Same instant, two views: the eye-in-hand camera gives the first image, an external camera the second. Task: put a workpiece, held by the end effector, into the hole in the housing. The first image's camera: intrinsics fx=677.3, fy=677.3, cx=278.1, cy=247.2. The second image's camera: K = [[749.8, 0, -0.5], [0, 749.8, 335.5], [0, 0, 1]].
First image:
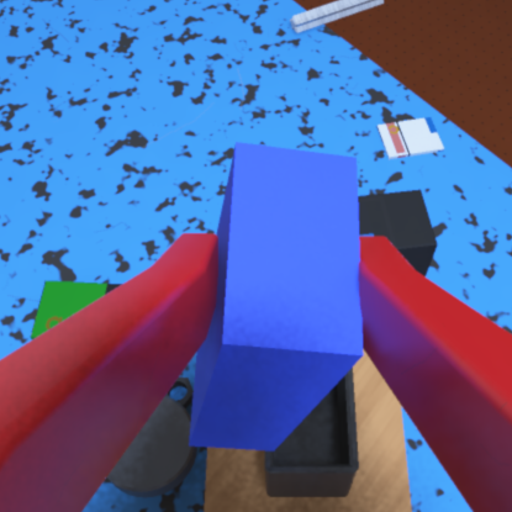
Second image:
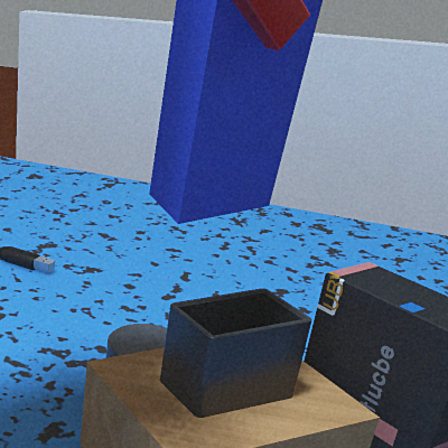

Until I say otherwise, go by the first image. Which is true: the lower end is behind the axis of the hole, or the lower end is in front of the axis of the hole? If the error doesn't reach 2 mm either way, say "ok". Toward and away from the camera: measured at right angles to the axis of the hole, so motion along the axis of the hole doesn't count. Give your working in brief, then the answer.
The first image: lower end at (235, 377), hole at (310, 402)
The second image: lower end at (208, 200), hole at (240, 311)
Let g be the gap along the axis, d the offset away from the first image's camera, and s the offset to the right in the first image
s ≈ -22.2 mm
In the first image it looks 3.7 mm out along the axis: 0.33 g + 0.93 d + 0.14 s = 3.7
In the second image it looks 39.1 mm out along the axis: 0.9 g + 0.28 d - 0.33 s = 39.1
Solving: g = 37.1 mm, d = -5.9 mm
Answer: in front

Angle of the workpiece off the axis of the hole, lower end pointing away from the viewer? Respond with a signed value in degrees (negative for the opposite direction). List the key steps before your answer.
If it were straight, the workpiece would be seen about 21° from end-on
It's seen about 17° from end-on
Its back end leans 21 - 17 = 4° toward the viewer, so its lower end points away from the viewer
Answer: +4

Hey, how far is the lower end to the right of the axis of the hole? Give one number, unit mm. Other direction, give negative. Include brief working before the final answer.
Lower end at (235, 377), hole at (310, 402)
Gap along the axis ≈ 37.1 mm
Pushed straight in, it lands at (241, 420)
Its miss has a component of 68.6 px to the left
Scale that way ≈ 3.09 px/mm
Offset = 68.6 / 3.09 = 22.2 mm
Answer: -22.2

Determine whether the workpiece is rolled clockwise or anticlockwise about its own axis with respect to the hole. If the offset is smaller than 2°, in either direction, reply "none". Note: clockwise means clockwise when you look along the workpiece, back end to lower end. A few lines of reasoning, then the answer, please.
Across its lower end, its midline runs from (194, 374) to (275, 380)
Matched to the hole, that would run from (194, 375) to (275, 380)
So it's rolled about 1° clockwise
Answer: none

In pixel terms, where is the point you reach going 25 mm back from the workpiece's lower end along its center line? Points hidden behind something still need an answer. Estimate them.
(248, 349)

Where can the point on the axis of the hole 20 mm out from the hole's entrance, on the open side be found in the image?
(312, 379)

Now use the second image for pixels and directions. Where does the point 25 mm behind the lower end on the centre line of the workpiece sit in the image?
(220, 138)

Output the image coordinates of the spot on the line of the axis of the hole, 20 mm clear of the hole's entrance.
(249, 262)

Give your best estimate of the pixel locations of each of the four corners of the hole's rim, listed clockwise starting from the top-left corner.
(178, 304), (263, 290), (304, 317), (213, 333)

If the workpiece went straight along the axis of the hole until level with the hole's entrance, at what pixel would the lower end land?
(194, 288)
